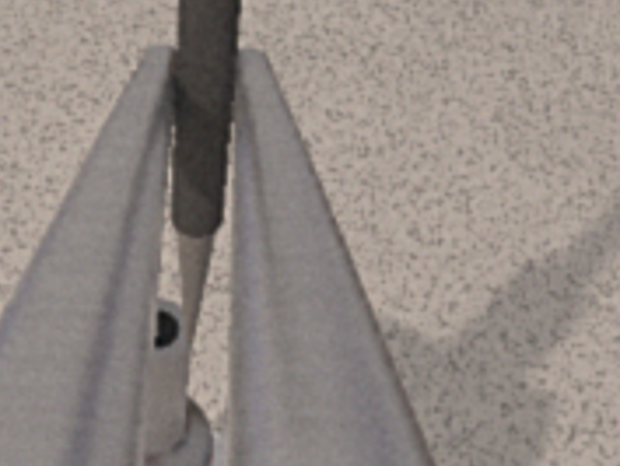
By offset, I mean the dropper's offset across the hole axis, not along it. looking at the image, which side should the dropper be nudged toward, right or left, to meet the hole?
left
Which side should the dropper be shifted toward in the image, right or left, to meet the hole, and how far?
Left, 5 mm
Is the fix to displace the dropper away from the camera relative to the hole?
Yes
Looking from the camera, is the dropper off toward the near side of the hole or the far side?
Near side
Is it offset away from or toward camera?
Toward
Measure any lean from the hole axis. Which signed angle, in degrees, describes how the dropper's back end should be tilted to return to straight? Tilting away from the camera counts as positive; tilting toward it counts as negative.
-2°
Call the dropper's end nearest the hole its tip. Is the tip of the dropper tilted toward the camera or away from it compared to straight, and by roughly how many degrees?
Toward the camera, 2°
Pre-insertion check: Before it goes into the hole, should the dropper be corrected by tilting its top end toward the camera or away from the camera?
Its top end should be tilted 2° toward the camera.
